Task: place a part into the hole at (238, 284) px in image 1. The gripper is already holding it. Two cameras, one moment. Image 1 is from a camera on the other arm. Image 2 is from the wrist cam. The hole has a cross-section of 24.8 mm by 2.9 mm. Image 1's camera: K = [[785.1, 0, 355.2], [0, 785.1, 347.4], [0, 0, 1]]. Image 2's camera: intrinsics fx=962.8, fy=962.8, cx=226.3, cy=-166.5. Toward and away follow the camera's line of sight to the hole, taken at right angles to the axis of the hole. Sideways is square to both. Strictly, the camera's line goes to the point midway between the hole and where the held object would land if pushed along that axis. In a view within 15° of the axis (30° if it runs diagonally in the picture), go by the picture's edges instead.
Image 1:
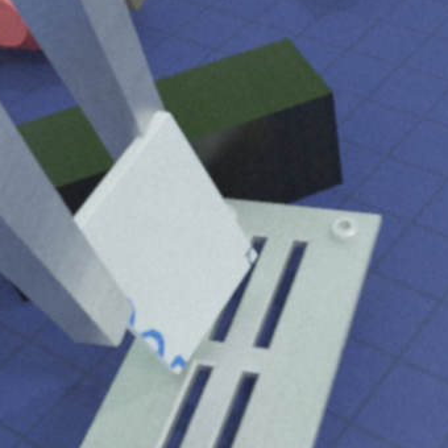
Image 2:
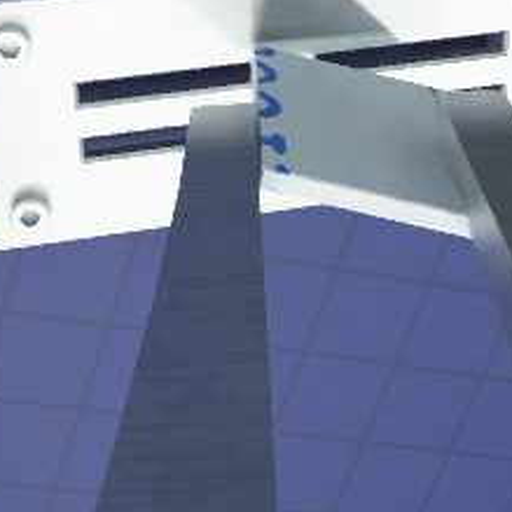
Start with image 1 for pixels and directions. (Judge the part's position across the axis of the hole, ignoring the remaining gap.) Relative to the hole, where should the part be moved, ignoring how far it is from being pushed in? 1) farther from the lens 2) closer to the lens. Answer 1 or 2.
1
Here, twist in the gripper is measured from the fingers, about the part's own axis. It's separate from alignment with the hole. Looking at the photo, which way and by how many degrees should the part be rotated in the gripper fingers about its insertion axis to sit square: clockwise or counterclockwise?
counterclockwise, 17°
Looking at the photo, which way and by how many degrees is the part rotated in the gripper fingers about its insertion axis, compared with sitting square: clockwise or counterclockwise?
clockwise, 17°
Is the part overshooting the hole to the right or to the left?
left
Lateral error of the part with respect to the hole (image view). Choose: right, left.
Left
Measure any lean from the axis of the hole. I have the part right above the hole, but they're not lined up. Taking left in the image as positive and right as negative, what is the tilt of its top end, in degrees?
13°
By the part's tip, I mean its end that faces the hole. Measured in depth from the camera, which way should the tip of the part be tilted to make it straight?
Toward the camera
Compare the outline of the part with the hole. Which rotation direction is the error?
Clockwise
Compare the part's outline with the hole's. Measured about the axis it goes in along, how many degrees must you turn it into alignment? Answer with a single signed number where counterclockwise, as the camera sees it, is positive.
+17 degrees
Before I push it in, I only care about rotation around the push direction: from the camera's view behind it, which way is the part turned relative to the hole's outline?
Clockwise
